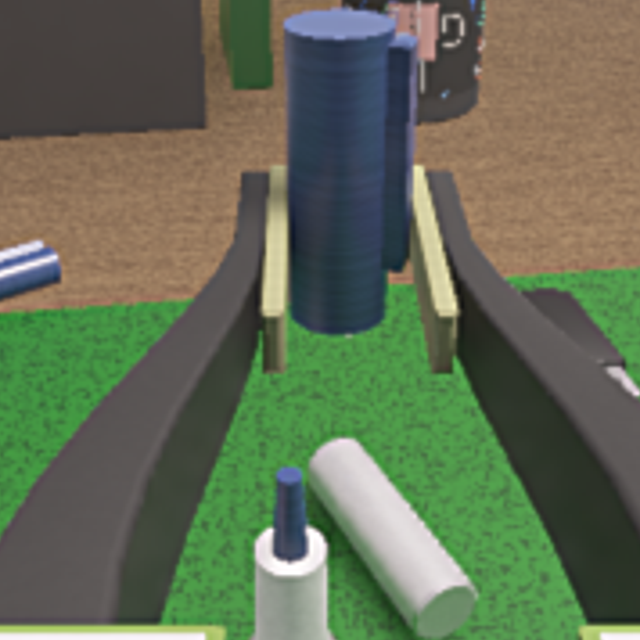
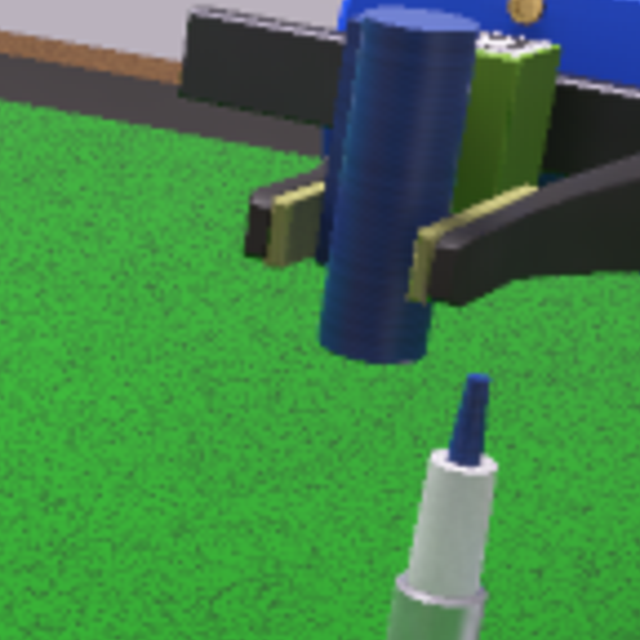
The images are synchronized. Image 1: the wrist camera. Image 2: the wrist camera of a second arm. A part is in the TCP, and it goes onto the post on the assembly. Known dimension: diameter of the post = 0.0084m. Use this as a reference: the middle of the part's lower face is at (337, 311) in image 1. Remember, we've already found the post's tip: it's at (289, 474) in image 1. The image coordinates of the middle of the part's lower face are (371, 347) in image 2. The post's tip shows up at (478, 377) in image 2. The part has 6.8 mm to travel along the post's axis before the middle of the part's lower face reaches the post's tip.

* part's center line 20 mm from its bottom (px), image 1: (338, 153)
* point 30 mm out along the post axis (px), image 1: (286, 213)
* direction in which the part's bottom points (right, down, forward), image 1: [0.01, 0.90, 0.43]
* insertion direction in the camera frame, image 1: [0.00, 0.89, 0.45]
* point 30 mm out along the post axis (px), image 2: (525, 112)
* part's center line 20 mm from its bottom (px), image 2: (399, 161)
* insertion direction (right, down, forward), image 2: [-0.09, 0.92, 0.38]
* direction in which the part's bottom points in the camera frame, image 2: [-0.09, 0.91, 0.39]
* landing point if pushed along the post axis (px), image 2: (361, 408)
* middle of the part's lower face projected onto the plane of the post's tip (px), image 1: (337, 359)
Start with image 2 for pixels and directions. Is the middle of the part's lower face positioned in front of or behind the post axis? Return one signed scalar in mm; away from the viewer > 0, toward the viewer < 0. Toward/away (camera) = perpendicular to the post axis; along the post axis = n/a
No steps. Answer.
-18
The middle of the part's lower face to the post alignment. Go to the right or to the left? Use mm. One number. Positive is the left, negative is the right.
-12
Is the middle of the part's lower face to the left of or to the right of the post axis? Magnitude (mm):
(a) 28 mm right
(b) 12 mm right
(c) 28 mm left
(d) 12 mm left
d
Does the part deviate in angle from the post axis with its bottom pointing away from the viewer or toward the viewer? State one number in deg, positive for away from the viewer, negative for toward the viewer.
1
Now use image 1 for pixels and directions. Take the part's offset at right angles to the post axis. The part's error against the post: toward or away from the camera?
Away
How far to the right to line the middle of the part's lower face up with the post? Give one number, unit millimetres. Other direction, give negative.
-5
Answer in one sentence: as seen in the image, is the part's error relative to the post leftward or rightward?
Its error is rightward.
